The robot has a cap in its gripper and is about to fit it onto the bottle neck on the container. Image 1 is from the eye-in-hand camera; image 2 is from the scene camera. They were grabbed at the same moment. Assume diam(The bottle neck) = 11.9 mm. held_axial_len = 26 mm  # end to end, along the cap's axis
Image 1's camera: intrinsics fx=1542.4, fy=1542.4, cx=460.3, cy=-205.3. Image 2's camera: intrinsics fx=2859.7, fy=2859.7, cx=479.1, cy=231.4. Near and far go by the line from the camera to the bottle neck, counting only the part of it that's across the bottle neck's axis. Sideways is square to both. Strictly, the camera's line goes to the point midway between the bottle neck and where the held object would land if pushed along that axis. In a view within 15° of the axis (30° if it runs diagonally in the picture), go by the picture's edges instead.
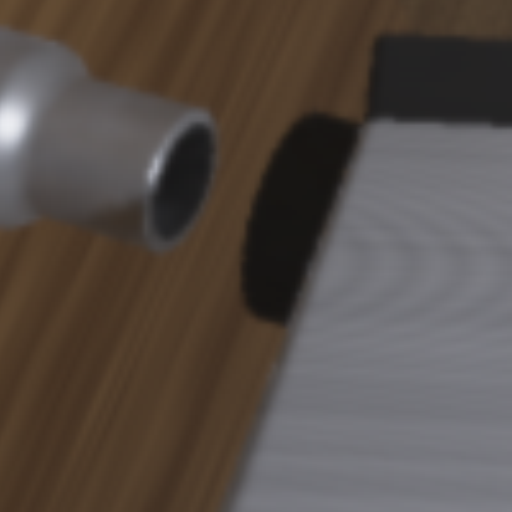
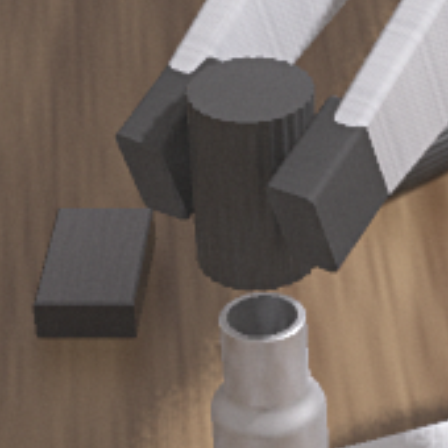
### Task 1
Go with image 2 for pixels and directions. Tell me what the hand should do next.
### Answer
It's lined up and straight, so push it straight on.
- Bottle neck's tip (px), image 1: [184, 181]
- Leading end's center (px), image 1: [290, 213]
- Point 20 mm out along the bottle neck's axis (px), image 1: [407, 247]
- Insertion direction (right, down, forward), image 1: [-0.93, -0.18, 0.32]
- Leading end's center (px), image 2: [258, 255]
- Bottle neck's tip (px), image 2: [262, 315]
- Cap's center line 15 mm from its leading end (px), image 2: [253, 162]
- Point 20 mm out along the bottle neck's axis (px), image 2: [253, 192]
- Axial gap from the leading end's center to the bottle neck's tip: 9.8 mm
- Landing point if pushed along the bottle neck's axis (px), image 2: [262, 315]
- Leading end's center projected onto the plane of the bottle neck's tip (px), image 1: [183, 181]
